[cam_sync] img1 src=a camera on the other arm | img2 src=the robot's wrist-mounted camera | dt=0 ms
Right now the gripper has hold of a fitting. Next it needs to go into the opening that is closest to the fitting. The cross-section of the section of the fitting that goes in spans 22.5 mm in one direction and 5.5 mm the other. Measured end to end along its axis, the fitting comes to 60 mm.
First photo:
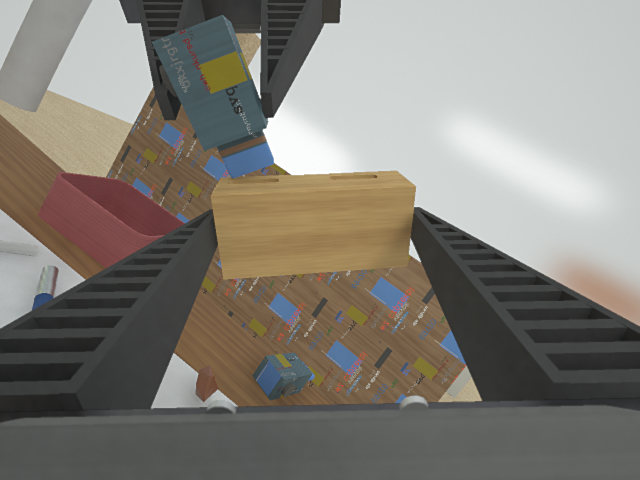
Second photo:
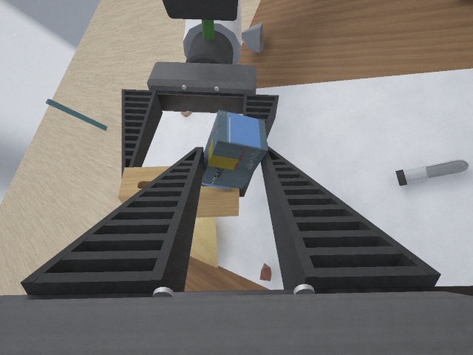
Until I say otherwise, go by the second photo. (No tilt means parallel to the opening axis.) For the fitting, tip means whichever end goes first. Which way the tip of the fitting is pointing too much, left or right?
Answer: It points too much to the left.
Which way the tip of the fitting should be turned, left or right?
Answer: It should be turned to the right.
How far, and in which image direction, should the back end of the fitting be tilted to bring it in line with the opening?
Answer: 18° to the left
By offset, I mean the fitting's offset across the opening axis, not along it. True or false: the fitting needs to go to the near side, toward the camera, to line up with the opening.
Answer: False
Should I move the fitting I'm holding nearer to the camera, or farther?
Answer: I should move it farther.
